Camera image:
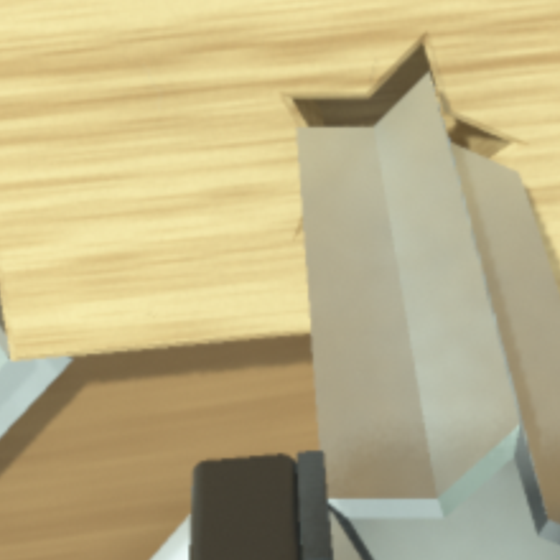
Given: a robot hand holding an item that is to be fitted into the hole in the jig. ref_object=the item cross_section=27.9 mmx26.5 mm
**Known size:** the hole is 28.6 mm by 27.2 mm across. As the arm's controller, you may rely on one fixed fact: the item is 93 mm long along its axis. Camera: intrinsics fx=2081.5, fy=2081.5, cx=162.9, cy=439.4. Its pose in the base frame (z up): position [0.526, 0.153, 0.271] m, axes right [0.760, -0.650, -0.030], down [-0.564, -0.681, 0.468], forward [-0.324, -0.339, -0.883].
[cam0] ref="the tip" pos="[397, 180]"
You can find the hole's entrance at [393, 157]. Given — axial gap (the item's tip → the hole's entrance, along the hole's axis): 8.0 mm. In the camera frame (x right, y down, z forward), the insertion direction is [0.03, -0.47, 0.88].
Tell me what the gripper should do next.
It's lined up and straight, so slide it straight in.
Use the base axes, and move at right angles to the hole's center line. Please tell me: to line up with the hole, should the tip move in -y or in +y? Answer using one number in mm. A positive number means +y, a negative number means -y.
0.0
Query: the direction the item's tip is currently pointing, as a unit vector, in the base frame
[0.00, 0.00, -1.00]
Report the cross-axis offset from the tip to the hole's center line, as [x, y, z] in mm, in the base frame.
[0.0, 0.0, 0.0]
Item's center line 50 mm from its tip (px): [431, 358]
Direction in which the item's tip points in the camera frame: [0.03, -0.47, 0.88]
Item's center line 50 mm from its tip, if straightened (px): [432, 356]
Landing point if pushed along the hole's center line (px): [393, 157]
